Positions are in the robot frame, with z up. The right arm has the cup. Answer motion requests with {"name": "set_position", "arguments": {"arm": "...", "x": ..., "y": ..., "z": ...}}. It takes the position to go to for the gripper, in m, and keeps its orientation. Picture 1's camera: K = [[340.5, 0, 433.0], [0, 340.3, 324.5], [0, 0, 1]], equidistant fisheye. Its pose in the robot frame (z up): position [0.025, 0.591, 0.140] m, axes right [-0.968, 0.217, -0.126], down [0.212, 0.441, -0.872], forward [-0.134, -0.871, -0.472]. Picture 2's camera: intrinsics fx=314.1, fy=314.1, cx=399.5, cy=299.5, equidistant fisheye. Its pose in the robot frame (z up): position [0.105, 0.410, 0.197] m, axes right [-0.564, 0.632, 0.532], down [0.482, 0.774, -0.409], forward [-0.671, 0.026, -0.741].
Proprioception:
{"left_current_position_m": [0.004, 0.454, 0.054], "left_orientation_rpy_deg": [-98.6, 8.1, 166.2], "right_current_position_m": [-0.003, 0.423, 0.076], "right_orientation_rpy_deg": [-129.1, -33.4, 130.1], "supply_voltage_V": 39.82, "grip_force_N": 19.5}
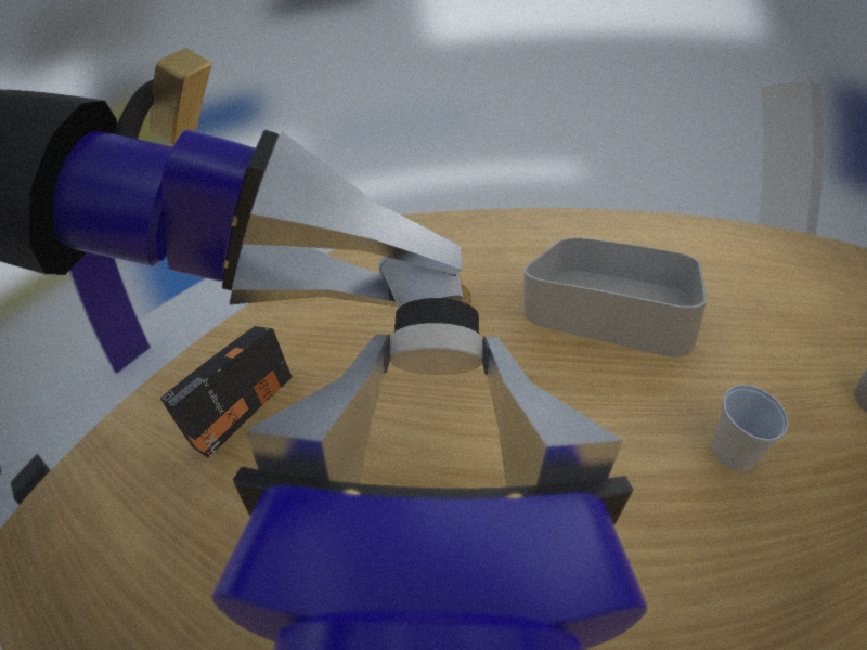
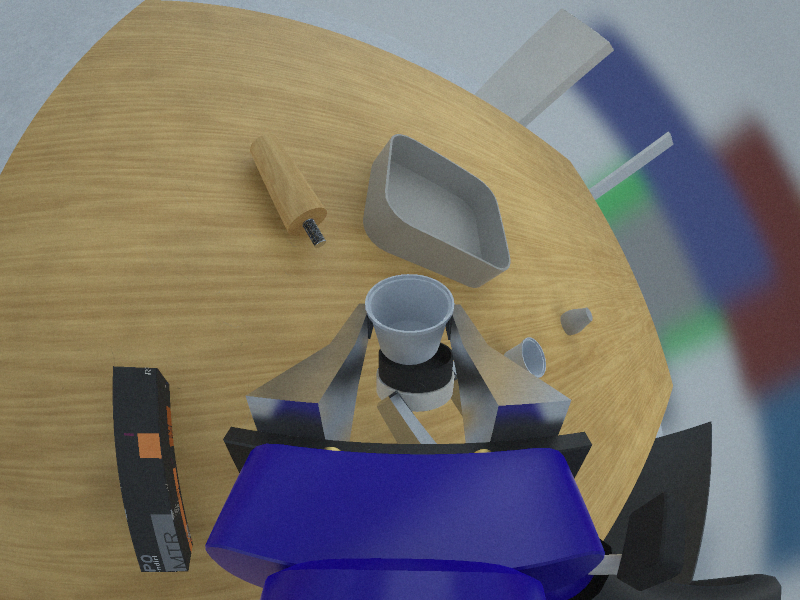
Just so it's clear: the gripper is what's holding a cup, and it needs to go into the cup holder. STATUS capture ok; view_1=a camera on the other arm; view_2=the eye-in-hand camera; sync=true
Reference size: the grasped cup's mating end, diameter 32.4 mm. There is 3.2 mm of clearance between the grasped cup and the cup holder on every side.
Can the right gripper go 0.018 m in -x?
{"name": "set_position", "arguments": {"arm": "right", "x": -0.021, "y": 0.423, "z": 0.076}}
